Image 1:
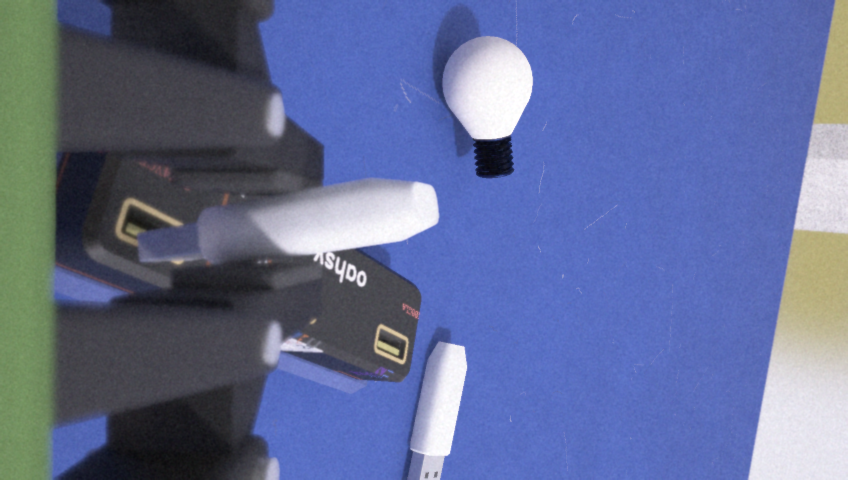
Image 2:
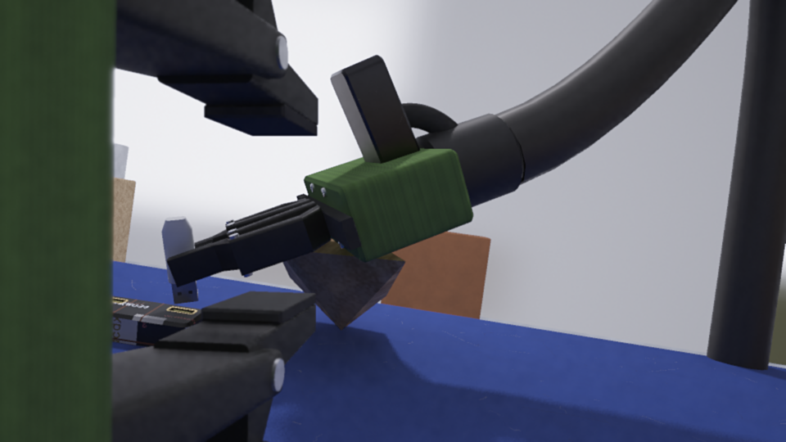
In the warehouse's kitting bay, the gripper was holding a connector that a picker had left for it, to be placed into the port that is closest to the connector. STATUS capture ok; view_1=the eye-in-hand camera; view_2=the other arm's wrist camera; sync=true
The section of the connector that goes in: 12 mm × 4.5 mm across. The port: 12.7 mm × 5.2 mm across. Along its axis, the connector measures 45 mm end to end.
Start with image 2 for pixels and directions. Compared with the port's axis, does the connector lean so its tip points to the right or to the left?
right
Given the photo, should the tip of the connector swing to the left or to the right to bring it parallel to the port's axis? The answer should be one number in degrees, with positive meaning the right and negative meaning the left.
-10
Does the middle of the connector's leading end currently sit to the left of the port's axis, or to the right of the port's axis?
right
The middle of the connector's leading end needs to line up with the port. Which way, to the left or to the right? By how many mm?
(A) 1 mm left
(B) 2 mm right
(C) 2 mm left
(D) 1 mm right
C
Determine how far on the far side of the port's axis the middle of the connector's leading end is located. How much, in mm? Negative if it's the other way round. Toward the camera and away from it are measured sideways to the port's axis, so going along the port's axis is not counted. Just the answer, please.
3
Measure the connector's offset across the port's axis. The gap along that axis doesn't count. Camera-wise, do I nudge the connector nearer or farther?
nearer
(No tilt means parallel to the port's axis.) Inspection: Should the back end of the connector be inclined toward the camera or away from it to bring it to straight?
The back end should be inclined 6° away from the camera.
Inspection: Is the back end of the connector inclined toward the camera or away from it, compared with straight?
The back end is inclined 6° toward the camera.
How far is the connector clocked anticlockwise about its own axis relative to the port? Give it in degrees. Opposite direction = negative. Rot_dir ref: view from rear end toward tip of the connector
22
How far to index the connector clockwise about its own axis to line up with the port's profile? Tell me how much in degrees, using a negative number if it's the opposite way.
22
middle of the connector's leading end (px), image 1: (163, 247)
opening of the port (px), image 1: (155, 232)
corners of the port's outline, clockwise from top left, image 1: (128, 202), (187, 232), (180, 259), (119, 232)
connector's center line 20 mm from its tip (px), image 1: (270, 229)
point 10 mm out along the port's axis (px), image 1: (197, 229)
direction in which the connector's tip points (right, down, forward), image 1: [-0.93, 0.14, 0.35]
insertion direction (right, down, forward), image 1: [-0.86, 0.04, 0.51]
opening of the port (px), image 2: (181, 310)
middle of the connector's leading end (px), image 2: (186, 301)
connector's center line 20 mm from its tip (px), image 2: (181, 265)
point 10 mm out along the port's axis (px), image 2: (183, 291)
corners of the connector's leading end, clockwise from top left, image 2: (174, 301), (198, 297), (198, 301), (174, 304)
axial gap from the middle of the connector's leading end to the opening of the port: 4 mm
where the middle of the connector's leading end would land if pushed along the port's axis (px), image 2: (185, 308)
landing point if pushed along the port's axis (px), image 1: (146, 248)
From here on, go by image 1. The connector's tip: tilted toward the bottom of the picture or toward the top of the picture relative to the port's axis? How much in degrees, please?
down, 5°
